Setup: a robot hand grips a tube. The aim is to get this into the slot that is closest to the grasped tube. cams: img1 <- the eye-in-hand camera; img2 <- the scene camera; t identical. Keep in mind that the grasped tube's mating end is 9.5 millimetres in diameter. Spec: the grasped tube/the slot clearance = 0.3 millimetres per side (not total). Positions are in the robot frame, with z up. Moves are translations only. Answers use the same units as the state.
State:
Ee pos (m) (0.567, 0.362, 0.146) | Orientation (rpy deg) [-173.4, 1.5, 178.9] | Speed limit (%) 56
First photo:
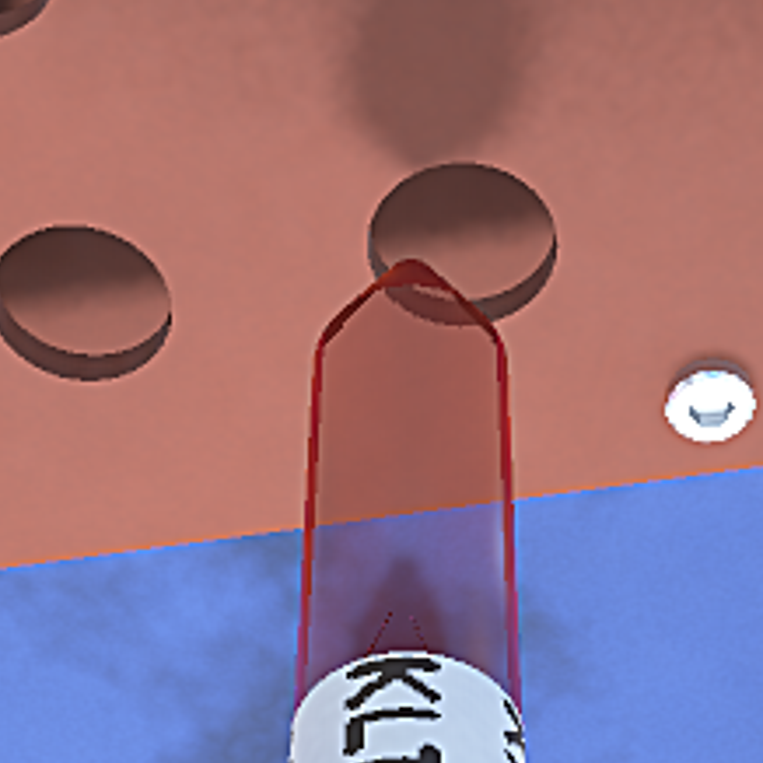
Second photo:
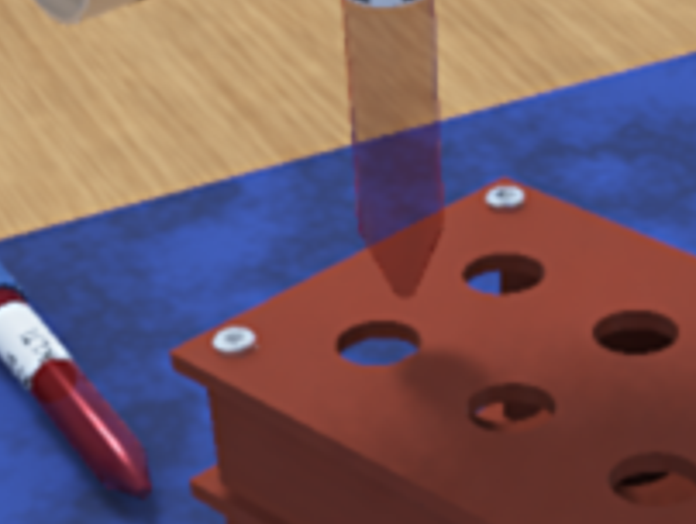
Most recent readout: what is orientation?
[-173.4, 1.5, 178.9]
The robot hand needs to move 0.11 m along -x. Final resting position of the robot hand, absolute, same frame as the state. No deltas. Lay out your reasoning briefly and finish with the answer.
Now at (0.567, 0.362, 0.146)
Move by (-0.110, 0.000, 0.000)
x: 0.567 - 0.110 = 0.457
y: 0.362 + 0.000 = 0.362
z: 0.146 + 0.000 = 0.146
Answer: (0.457, 0.362, 0.146)
